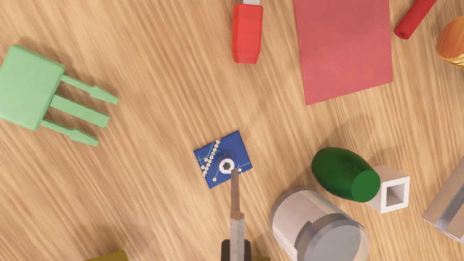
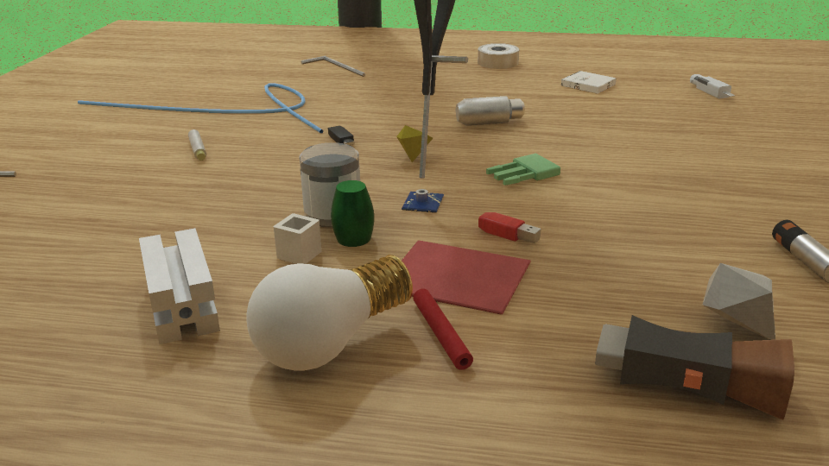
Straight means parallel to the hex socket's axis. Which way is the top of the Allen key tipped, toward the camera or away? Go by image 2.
away
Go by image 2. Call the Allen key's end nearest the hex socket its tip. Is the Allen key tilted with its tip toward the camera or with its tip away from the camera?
It's tilted 18° with its tip toward the camera.
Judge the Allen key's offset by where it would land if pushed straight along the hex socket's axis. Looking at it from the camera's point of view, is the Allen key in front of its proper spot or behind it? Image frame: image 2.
front
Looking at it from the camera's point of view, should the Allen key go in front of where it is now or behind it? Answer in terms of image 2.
behind
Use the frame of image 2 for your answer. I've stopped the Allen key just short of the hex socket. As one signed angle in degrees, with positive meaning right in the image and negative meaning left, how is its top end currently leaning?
4°
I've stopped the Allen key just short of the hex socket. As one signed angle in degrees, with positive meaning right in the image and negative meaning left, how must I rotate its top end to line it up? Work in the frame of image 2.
-4°
